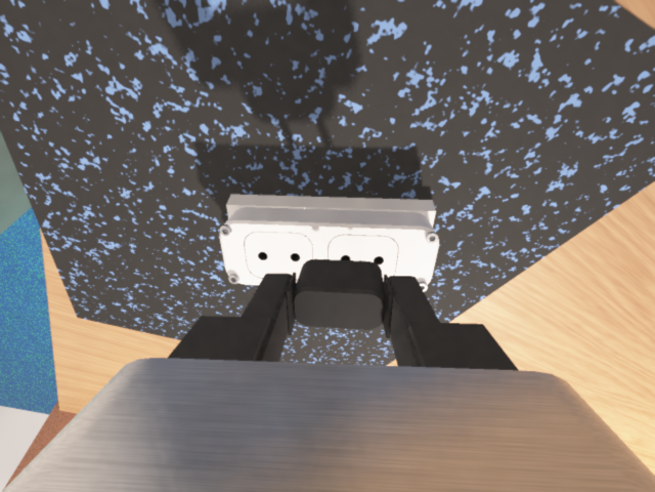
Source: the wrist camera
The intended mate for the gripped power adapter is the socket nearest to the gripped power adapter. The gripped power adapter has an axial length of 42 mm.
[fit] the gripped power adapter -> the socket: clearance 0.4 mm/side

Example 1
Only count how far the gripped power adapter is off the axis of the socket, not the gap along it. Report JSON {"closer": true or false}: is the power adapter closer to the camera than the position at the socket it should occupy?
{"closer": true}
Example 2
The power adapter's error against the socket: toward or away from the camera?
Toward
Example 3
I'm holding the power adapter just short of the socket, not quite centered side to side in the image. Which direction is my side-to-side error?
Leftward.
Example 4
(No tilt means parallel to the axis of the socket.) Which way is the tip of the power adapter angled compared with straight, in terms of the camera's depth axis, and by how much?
Away from the camera, 2.4°
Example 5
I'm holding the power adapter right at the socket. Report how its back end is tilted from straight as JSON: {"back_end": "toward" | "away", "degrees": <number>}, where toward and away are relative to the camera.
{"back_end": "toward", "degrees": 2.4}
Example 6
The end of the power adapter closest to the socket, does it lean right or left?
It leans right.
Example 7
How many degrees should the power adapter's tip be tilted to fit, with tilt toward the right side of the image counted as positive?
-2.1°
